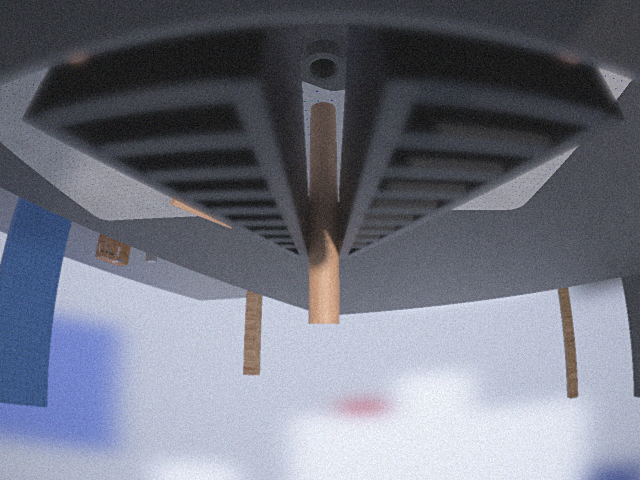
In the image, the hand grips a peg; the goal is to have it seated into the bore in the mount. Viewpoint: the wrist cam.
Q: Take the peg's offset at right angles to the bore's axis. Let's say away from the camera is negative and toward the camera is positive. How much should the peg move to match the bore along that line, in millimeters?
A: +1.1 mm

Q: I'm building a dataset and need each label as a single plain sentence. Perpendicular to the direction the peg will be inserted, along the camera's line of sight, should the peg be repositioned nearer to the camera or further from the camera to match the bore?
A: It should be repositioned nearer to the camera.

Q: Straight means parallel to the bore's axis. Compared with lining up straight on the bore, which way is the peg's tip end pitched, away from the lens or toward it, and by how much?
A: Toward the lens, 6°

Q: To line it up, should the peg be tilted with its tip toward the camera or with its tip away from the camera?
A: Tilt it 6° with its tip away from the camera.

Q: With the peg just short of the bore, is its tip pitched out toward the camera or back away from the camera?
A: Out toward the camera
